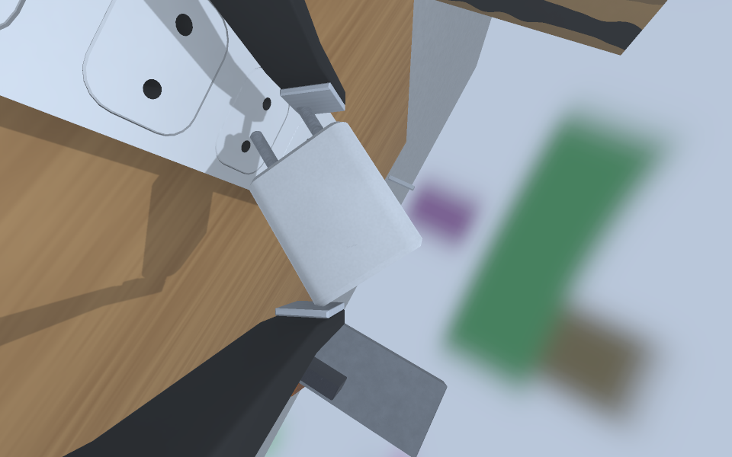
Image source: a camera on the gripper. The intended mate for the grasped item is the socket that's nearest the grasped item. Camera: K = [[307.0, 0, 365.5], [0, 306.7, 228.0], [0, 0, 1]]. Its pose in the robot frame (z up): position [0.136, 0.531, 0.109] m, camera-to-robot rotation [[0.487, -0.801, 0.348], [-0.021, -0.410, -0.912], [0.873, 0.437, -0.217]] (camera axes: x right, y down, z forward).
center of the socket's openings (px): (256, 125)
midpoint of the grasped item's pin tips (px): (277, 118)
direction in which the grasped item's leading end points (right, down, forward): [-0.52, -0.84, 0.14]
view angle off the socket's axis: 53°
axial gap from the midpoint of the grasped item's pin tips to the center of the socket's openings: 1.7 cm
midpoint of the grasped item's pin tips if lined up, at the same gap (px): (291, 141)
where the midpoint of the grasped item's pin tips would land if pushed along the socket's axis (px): (238, 101)
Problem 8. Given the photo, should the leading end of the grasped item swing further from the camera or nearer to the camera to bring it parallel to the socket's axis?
nearer
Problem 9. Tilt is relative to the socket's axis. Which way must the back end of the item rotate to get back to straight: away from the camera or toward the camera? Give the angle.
Away from the camera, 3°
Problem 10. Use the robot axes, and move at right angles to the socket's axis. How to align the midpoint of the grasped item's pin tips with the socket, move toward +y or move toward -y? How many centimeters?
-y, 1.4 cm
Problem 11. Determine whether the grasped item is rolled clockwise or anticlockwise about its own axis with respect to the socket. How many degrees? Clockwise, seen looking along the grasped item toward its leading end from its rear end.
anticlockwise, 2°
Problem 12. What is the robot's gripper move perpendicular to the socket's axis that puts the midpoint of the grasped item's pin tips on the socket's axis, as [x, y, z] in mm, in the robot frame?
[2.4, -14.2, 0.0]
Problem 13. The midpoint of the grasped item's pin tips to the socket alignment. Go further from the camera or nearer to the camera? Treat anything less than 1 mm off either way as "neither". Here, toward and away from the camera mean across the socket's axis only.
further
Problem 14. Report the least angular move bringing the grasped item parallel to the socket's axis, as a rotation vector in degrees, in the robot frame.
[-14, 28, 0]
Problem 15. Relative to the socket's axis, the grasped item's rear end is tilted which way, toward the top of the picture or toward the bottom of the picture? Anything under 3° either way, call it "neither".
down
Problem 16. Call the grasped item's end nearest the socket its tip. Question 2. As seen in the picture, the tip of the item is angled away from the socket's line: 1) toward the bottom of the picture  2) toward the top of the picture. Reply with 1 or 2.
2
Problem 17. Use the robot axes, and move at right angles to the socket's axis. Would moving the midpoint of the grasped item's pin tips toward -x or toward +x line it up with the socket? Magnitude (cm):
+x, 0.2 cm
